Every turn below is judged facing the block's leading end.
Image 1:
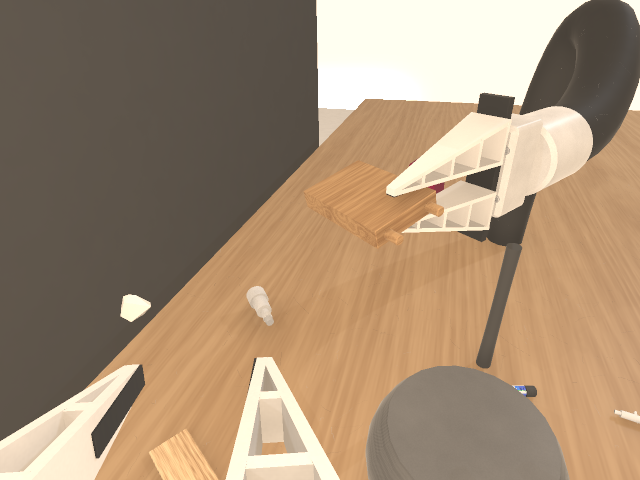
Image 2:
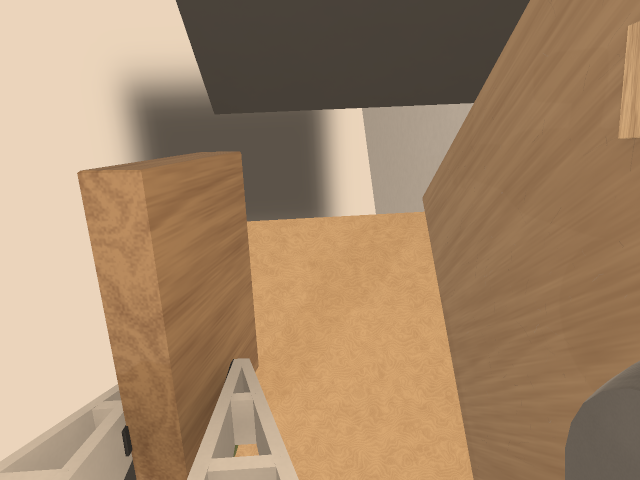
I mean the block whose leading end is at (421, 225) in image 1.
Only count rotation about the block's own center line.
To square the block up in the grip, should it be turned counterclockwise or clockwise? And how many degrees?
clockwise, 13°
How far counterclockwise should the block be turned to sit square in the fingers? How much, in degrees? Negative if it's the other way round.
-13
